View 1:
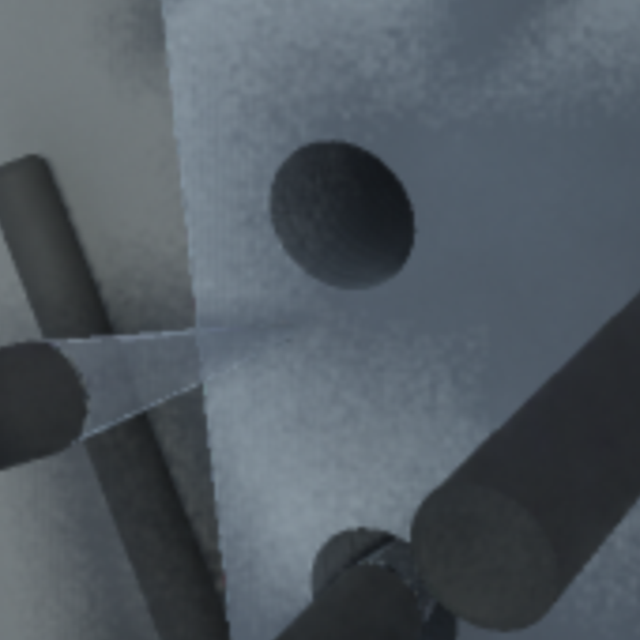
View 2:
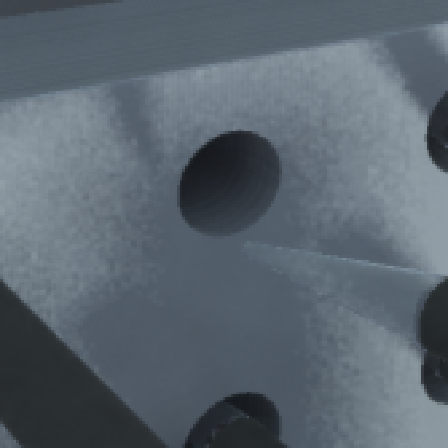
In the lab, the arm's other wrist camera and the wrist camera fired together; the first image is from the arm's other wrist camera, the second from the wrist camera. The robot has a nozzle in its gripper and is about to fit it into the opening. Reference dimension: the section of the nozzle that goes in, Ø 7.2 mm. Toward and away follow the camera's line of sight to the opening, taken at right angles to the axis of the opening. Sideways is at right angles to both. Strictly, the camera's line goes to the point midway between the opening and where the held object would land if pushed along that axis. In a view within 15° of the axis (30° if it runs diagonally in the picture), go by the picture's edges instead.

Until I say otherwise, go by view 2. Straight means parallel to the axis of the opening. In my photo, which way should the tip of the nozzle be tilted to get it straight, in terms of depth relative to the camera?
Away from the camera
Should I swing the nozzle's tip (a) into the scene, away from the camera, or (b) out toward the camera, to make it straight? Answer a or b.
a
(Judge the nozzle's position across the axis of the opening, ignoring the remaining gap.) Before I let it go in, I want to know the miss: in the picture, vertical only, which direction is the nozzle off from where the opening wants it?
Down
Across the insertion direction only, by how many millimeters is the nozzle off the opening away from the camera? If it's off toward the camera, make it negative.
-3.2 mm
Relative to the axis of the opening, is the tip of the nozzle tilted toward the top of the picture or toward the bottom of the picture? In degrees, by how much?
9.9 degrees down
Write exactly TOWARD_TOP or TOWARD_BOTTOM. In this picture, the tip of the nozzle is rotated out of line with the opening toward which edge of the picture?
TOWARD_BOTTOM
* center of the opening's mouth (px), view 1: (340, 215)
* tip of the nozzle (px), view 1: (286, 331)
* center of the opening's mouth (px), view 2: (230, 183)
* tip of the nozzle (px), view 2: (247, 248)
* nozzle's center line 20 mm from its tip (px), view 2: (366, 288)
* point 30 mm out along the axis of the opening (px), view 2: (364, 272)
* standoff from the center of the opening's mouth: 15.1 mm
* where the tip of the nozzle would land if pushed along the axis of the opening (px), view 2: (186, 204)
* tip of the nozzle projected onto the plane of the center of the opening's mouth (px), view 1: (361, 279)
